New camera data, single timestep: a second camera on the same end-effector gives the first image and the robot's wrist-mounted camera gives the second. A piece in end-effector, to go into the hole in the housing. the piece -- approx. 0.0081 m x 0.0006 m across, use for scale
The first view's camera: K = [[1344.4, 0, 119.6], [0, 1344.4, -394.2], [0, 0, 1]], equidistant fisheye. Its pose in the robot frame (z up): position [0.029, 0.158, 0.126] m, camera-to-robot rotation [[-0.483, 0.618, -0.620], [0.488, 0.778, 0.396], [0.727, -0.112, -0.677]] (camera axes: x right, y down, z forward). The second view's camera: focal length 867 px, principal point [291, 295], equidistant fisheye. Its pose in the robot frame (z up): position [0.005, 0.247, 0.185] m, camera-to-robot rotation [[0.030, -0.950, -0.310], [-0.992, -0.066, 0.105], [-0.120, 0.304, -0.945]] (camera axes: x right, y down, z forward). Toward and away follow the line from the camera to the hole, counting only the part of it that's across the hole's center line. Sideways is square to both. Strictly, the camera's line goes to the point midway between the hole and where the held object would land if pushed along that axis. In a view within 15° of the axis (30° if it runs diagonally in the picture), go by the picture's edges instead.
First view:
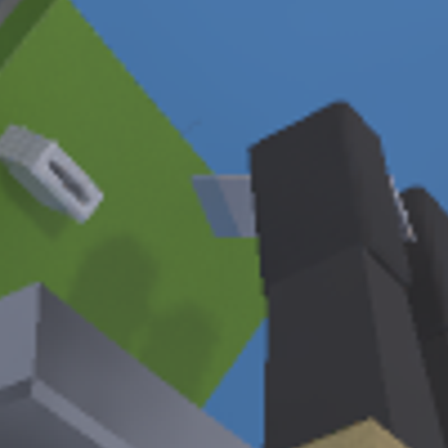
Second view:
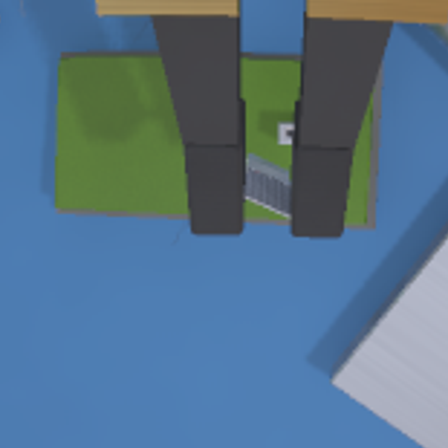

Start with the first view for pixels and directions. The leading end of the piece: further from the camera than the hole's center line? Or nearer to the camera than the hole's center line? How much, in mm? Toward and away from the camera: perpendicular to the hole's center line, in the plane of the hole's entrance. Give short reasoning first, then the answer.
Tip at [204, 205], hole at [70, 183]
Gap along the axis ≈ 13.7 mm
Pushed straight in, it lands at [122, 173]
Its miss has a component of 42.7 px further from the camera
Scale that way ≈ 6.05 px/mm
Offset = 42.7 / 6.05 = 7.1 mm
So: 7.1 mm further

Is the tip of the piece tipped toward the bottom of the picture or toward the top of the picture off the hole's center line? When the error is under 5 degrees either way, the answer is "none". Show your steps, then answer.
Tip at [204, 205]
20 mm back along its center line: [348, 208]
If it were straight, that would be at [342, 257]
The difference has a component of 47.5 px toward the top of the picture
At about 9.61 px/mm, that's 47.5 / 9.61 = 4.9 mm
Its rear end leans asin(4.9 / 20) = 14° that way, so its tip points toward the bottom of the picture
So: Down

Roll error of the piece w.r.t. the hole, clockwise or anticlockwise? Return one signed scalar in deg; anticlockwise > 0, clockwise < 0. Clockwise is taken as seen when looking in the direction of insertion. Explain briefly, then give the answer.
Across its tip, its midline runs from [191, 176] to [216, 234]
Matched to the hole, that would run from [183, 186] to [223, 224]
So it's rolled about 24° clockwise
So: -24

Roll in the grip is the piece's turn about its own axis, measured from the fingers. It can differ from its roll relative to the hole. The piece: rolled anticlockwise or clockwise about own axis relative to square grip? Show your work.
Across its tip, its midline runs from [191, 176] to [216, 234]
Square in the fingers, that would run from [183, 186] to [223, 224]
So it's rolled about 24° clockwise
So: Clockwise

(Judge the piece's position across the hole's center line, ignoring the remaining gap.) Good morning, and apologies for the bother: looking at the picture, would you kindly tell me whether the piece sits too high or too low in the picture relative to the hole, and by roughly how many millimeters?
Too high, by 3.6 mm
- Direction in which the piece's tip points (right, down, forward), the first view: [-0.69, 0.28, 0.67]
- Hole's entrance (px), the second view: [308, 134]
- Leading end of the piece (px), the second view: [268, 163]
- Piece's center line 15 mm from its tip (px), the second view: [267, 185]
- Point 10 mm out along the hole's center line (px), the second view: [302, 134]
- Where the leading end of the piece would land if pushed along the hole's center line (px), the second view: [278, 160]

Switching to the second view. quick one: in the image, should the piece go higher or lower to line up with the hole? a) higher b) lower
a

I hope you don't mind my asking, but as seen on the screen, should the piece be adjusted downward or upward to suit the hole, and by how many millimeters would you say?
Upward, 5.3 mm
